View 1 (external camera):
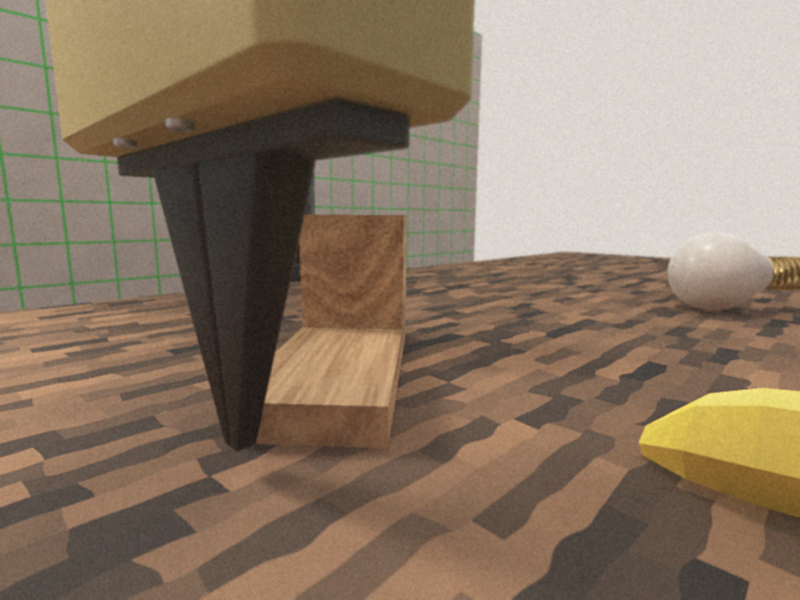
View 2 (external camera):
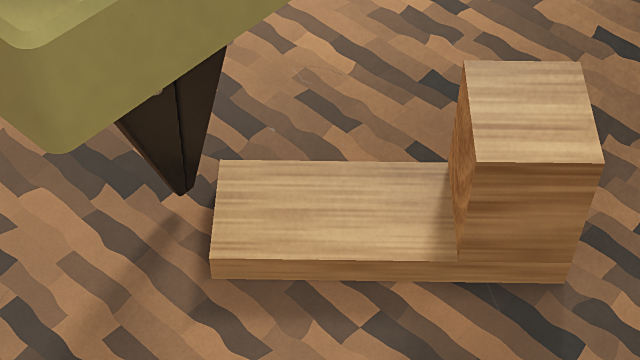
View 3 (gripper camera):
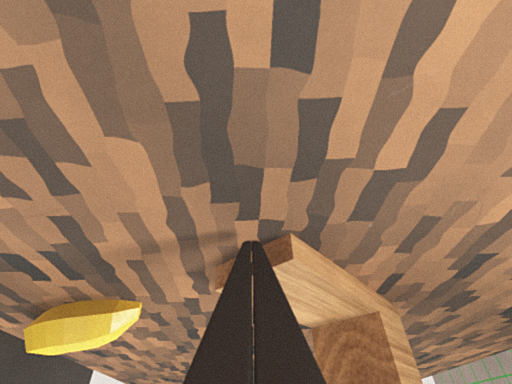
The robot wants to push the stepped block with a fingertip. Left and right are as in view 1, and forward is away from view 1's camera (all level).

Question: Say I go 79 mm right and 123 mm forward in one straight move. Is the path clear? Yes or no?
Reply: No
